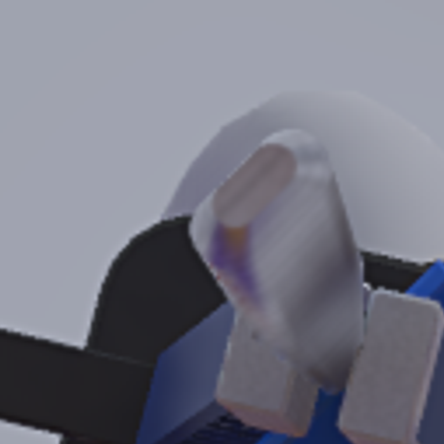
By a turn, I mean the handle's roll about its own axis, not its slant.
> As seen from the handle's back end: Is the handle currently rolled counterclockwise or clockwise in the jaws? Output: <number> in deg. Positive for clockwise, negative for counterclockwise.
-30
